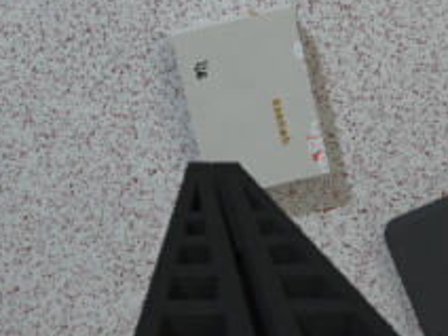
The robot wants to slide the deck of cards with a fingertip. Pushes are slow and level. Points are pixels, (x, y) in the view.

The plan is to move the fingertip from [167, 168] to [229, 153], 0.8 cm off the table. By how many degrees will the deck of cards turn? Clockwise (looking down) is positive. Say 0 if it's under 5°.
-18
